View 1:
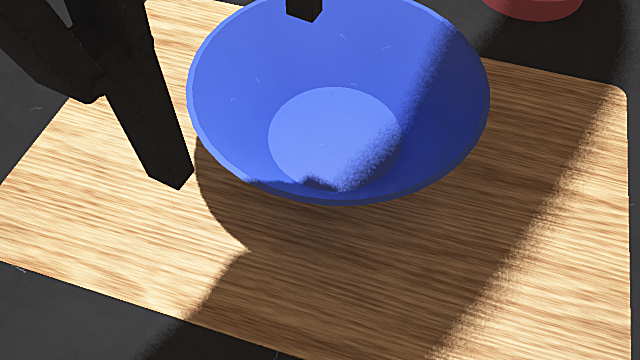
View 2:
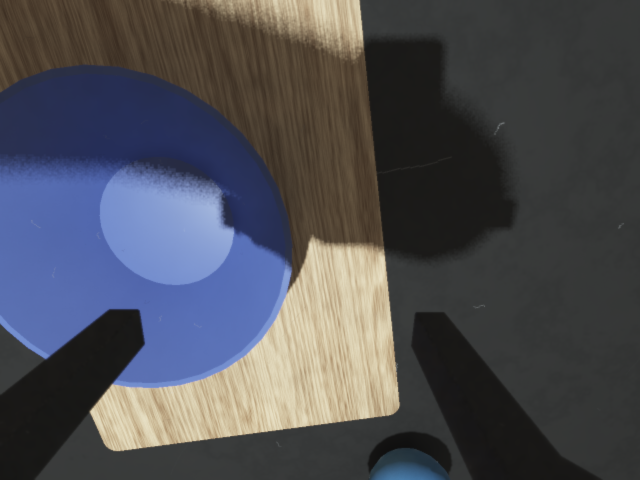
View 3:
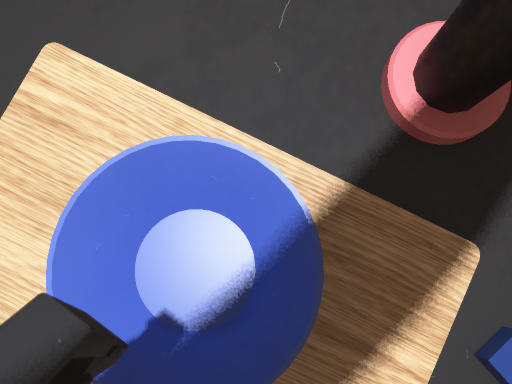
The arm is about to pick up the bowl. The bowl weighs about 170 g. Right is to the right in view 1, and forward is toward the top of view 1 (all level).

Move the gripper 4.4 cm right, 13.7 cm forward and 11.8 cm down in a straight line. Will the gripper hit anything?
Yes.
